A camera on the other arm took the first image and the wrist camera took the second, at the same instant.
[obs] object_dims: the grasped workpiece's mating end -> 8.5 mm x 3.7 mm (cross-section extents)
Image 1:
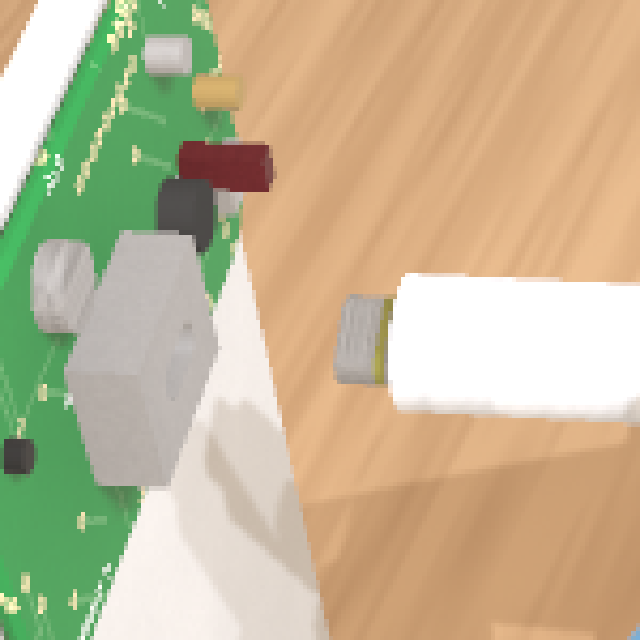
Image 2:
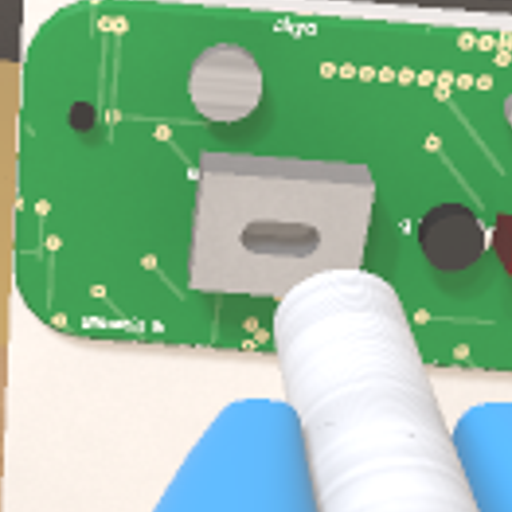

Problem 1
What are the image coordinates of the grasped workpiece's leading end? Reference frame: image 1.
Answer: (342, 339)
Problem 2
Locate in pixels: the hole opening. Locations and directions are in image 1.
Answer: (180, 361)
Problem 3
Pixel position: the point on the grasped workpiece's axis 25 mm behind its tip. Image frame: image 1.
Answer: (615, 352)
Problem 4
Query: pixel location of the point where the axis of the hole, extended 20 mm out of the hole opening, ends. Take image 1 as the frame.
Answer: (394, 372)
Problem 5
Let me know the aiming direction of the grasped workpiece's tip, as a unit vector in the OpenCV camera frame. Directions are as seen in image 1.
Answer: [-0.98, -0.06, 0.20]
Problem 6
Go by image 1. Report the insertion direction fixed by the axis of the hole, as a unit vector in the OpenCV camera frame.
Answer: [-0.98, -0.06, 0.20]
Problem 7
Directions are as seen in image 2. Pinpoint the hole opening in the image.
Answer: (280, 238)
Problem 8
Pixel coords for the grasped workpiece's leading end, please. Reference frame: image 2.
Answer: (330, 296)
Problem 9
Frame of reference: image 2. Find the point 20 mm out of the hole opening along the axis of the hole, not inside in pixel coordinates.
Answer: (298, 319)
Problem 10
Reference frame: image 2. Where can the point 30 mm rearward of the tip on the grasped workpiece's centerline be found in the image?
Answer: (373, 453)
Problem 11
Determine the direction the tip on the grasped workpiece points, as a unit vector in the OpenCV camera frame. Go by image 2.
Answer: [0.01, -0.49, 0.87]
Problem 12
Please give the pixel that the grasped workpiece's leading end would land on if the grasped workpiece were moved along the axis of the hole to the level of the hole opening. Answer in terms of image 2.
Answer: (314, 240)
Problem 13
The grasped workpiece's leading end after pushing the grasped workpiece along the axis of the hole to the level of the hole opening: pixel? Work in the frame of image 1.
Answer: (190, 331)
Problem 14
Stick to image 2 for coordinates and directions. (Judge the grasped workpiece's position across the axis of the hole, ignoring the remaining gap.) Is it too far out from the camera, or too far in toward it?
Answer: Too far out from the camera, 1.2 mm.
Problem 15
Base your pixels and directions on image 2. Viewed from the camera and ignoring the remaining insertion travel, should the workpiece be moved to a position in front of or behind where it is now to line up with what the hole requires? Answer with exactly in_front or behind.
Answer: in_front
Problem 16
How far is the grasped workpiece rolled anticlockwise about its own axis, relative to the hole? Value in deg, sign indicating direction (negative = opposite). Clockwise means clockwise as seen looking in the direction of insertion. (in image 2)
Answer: +21
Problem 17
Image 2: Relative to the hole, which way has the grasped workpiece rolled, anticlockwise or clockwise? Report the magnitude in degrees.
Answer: Anticlockwise, 21 degrees
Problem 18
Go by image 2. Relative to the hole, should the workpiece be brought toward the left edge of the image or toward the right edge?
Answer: It should be brought toward the left edge.
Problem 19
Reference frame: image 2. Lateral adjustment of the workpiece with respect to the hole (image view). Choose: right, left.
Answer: Left
